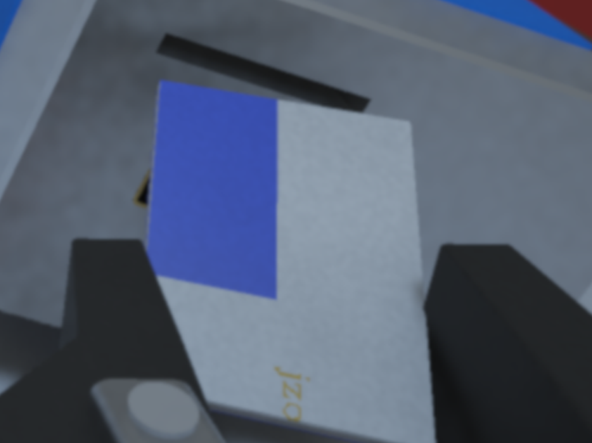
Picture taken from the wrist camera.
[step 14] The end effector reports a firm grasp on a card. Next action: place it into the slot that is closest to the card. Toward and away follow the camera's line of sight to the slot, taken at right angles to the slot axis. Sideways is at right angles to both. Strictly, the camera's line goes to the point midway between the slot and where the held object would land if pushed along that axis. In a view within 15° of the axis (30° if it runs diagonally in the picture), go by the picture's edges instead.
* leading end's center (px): (279, 104)
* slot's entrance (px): (264, 76)
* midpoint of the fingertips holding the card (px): (274, 321)
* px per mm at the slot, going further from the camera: 8.0
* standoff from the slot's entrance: 6.7 mm
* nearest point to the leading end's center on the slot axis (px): (287, 106)
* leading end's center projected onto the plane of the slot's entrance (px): (256, 74)
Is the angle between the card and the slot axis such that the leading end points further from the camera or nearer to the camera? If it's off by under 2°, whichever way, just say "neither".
nearer
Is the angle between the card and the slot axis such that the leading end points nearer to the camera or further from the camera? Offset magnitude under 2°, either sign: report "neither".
nearer
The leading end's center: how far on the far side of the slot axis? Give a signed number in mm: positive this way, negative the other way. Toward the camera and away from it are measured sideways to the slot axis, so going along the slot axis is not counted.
-0.7
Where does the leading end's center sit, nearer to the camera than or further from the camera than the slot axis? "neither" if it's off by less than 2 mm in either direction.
neither
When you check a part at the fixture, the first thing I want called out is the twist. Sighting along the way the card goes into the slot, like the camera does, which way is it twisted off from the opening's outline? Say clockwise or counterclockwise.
counterclockwise
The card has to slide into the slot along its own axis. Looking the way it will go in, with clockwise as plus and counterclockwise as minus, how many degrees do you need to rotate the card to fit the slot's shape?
+18°
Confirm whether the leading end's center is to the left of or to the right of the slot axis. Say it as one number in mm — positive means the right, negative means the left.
-0.5
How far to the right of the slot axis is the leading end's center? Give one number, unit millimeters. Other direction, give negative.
-0.5
